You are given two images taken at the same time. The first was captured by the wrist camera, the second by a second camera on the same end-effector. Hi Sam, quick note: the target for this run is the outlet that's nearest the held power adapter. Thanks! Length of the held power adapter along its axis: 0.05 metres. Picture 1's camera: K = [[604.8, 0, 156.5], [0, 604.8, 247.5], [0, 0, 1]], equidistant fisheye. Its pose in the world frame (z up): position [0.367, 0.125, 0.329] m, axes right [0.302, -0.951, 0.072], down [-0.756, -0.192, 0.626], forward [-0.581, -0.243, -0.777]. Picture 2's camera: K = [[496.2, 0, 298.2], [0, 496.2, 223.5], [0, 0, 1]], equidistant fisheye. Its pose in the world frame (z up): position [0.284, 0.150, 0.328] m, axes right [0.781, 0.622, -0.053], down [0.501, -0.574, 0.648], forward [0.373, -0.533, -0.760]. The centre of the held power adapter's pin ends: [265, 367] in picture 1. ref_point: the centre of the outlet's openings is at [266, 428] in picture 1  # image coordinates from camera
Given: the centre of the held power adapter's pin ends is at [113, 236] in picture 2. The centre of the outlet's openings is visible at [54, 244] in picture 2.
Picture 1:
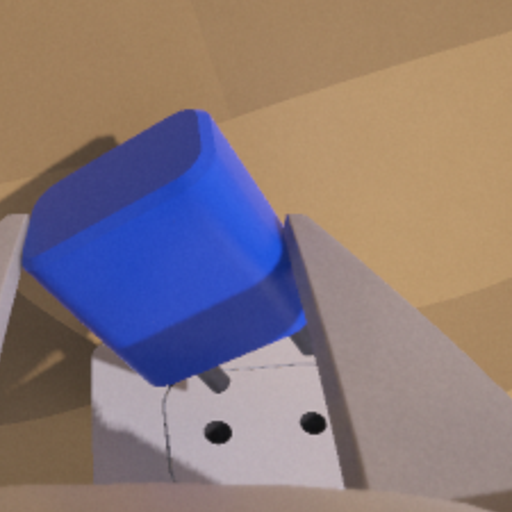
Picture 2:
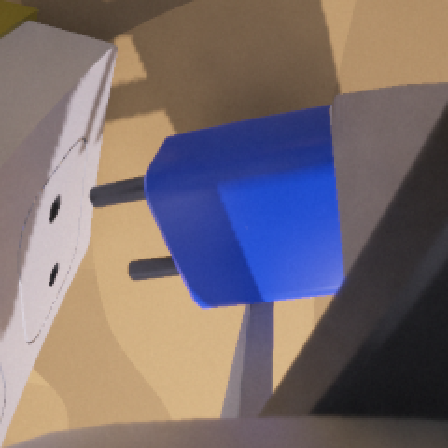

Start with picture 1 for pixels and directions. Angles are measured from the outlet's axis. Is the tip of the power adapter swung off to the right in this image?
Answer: Yes.

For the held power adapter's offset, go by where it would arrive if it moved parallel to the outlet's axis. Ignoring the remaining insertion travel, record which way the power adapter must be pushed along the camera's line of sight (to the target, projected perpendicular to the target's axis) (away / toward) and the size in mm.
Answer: Toward, 6.4 mm

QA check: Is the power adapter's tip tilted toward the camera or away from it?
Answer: The tip is tilted 12° away from the camera.

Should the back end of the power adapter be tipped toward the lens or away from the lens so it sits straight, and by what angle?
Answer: Away from the lens, 12°

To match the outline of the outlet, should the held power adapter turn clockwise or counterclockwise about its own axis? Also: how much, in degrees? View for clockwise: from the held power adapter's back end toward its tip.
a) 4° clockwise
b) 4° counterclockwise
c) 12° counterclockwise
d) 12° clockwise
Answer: b

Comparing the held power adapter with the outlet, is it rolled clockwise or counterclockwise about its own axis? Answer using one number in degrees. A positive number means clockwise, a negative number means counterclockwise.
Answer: +4

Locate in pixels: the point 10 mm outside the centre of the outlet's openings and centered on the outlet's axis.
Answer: [273, 397]

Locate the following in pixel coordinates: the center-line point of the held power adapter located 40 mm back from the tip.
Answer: [146, 226]

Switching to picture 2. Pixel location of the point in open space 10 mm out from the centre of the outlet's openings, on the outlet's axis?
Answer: [100, 260]

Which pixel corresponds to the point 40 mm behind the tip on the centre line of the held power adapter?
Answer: [307, 205]

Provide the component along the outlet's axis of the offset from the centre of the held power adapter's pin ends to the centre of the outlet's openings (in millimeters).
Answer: 10.3 mm

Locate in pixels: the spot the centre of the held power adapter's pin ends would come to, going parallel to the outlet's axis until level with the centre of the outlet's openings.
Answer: [67, 220]

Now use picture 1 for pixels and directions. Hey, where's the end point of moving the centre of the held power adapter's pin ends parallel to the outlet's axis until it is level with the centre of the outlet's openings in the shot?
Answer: [259, 399]
